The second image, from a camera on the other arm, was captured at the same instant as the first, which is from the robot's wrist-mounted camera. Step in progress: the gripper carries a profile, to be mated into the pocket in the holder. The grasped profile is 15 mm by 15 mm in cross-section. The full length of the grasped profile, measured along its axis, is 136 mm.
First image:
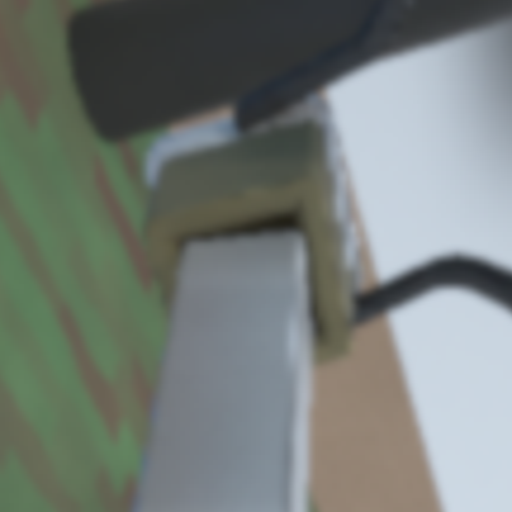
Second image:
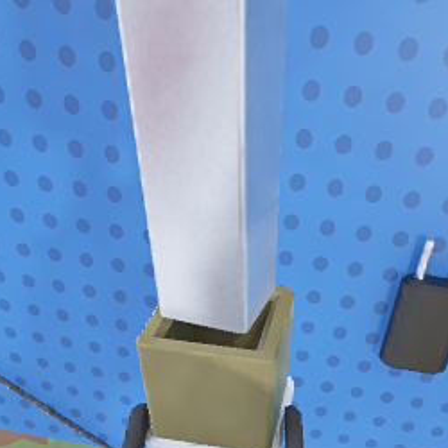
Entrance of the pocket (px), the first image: (250, 292)
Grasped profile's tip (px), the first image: (248, 300)
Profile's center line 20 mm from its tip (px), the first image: (240, 374)
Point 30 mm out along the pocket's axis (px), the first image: (238, 404)
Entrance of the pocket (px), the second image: (220, 313)
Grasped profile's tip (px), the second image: (219, 300)
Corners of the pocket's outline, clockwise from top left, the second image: (188, 285), (272, 295), (256, 346), (161, 333)
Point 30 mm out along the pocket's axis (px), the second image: (212, 106)
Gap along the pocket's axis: 2.3 mm
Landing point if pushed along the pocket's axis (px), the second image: (219, 312)
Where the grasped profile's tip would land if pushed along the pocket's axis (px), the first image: (249, 293)
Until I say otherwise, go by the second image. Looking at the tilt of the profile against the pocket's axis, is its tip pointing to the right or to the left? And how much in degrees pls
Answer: 0°
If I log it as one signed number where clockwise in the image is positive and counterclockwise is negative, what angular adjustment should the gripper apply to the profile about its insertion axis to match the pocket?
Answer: -9°
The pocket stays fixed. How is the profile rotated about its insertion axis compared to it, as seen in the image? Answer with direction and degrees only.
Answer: clockwise 9 degrees
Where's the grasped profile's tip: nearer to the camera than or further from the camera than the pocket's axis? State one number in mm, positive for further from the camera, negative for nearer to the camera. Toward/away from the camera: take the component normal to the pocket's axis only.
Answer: 0.2
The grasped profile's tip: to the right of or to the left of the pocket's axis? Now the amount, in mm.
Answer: 0.0 mm
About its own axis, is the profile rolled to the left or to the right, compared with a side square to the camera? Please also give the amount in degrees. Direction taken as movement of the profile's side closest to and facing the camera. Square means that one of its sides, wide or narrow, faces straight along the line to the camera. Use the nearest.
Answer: 24° left
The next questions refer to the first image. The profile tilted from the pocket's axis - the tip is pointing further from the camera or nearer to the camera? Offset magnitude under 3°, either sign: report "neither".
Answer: neither
